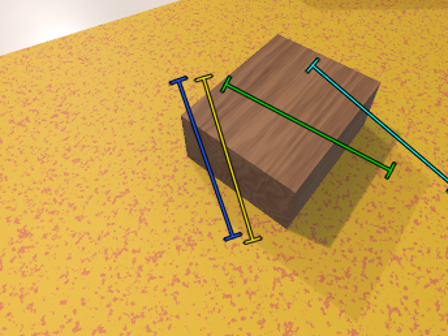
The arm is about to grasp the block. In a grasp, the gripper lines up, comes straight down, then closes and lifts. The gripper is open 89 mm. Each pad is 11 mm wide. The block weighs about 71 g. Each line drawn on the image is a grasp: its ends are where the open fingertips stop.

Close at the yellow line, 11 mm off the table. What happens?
It slips out as the fingers close.
